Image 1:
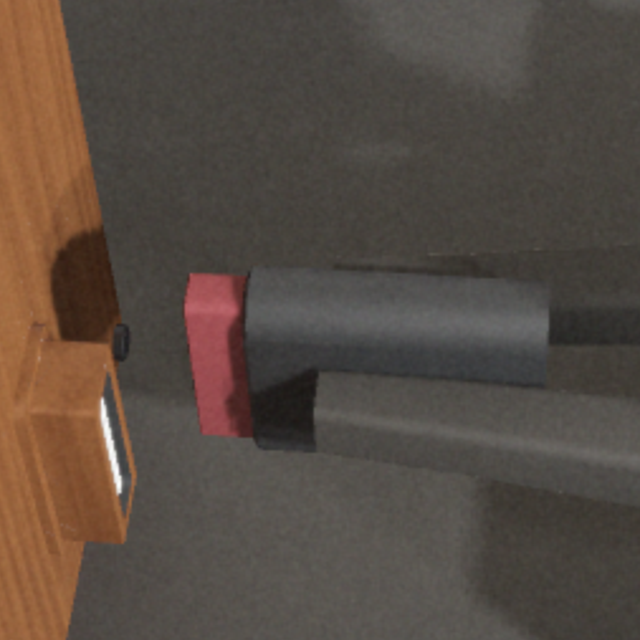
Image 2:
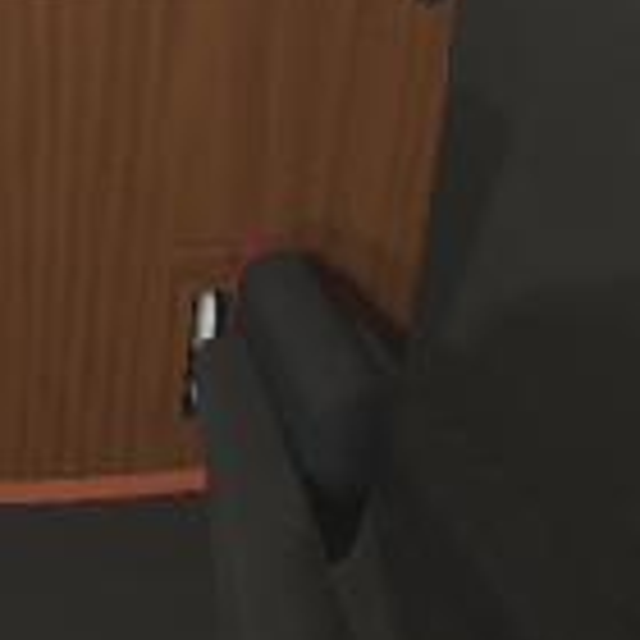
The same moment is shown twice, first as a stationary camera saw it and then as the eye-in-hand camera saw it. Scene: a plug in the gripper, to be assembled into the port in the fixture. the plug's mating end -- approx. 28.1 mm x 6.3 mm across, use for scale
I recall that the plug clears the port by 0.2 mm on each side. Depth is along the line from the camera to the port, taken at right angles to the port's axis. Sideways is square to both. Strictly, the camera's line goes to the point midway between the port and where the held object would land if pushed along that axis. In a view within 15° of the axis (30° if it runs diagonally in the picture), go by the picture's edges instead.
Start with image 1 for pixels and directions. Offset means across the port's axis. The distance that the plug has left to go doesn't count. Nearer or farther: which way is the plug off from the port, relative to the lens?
Nearer
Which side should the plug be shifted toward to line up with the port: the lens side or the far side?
the far side
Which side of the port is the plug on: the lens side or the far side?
the lens side
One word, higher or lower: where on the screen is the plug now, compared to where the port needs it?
higher
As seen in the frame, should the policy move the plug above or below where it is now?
Below
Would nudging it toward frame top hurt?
Yes
